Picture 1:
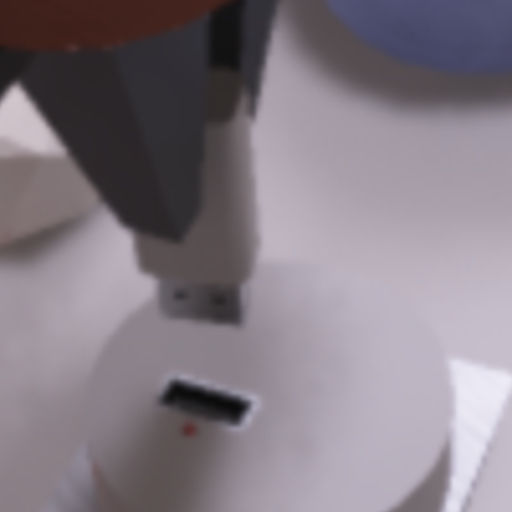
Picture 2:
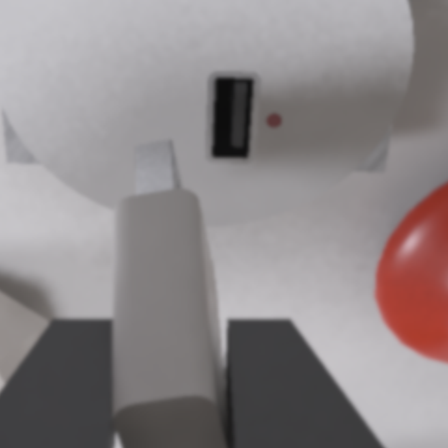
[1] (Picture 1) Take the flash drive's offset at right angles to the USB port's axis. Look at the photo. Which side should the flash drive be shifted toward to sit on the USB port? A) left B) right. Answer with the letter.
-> A

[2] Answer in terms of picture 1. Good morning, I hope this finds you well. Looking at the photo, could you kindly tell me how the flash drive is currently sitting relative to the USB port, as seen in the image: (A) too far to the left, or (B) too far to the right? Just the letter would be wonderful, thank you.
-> B

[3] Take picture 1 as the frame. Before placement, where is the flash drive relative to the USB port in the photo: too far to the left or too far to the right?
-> It's too far to the right.

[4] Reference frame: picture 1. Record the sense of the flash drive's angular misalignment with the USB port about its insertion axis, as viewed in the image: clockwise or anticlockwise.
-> anticlockwise

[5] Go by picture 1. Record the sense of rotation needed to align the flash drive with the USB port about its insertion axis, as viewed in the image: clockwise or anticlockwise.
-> clockwise

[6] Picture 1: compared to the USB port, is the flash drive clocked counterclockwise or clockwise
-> counterclockwise

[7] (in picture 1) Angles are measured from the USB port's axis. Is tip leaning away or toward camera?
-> away

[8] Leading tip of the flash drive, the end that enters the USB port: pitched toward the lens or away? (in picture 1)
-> Away

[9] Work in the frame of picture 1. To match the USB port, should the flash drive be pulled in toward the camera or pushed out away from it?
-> Pulled in

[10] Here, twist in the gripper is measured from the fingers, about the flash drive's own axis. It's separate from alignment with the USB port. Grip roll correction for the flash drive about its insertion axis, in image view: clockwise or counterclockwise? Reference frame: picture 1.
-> clockwise

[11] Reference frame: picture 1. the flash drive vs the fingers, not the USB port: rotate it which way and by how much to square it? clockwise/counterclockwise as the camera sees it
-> clockwise, 10°

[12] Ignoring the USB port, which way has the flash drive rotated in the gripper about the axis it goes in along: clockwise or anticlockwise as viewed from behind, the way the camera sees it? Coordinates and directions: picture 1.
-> anticlockwise
